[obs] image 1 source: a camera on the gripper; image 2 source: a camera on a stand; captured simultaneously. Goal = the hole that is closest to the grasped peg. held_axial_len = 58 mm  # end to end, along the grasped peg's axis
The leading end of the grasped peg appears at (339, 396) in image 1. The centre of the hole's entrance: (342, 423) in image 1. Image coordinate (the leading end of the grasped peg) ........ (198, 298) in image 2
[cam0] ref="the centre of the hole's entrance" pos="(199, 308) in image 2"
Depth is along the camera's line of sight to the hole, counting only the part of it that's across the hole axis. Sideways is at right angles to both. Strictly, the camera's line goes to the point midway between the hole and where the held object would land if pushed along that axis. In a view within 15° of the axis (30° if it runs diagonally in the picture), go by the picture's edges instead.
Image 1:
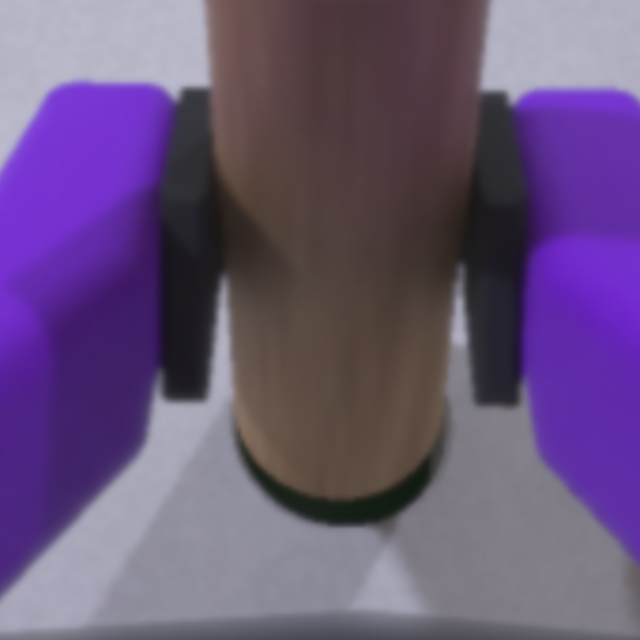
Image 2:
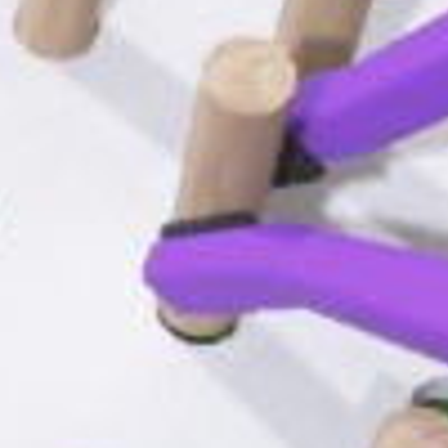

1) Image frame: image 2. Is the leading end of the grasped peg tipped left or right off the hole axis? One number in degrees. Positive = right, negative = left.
1
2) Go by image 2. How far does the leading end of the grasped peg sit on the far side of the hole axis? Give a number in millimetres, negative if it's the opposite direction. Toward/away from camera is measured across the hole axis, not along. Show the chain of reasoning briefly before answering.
Image 2: leading end at (198, 298), hole at (199, 308)
Image 1: leading end at (339, 396), hole at (342, 423)
Let g be the gap along the axis, d the offset away from image 2's camera, and s the offset to the right in image 2
s ≈ -0.5 mm
In image 2 it looks 1.3 mm out along the axis: 0.59 g + 0.81 d = 1.3
In image 1 it looks -0.7 mm across the axis (right is positive): 0.88 d + 0.47 s = -0.7
Solving: g = 2.9 mm, d = -0.5 mm
Answer: -0.5
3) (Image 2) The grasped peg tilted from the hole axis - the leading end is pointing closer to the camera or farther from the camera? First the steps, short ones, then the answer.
If it were straight, the grasped peg would be seen about 36° from end-on
It's seen about 29° from end-on
Its upper end leans 36 - 29 = 7° closer to the camera, so its leading end points farther from the camera
Answer: Farther
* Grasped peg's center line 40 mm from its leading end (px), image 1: (345, 72)
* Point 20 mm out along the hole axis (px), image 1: (398, 288)
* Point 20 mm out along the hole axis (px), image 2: (221, 222)
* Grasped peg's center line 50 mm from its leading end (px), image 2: (241, 110)
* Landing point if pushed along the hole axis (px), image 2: (195, 310)
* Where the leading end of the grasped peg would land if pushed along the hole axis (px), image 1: (331, 415)
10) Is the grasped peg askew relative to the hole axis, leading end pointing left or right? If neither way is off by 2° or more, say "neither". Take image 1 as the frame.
Right
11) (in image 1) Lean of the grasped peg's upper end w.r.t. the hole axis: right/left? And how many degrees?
Left, 7°
